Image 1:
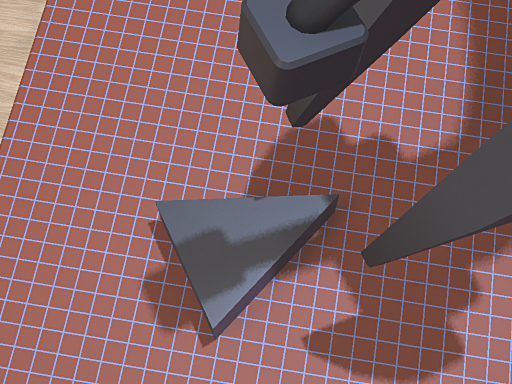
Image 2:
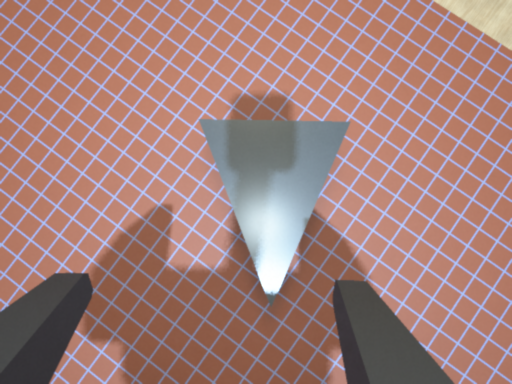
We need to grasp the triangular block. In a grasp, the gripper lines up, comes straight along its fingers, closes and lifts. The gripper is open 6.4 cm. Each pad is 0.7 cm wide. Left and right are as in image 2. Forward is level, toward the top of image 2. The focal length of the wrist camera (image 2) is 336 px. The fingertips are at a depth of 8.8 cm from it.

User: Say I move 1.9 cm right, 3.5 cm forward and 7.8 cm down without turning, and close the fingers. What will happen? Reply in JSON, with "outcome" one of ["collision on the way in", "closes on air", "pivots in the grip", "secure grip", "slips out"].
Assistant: {"outcome": "secure grip"}
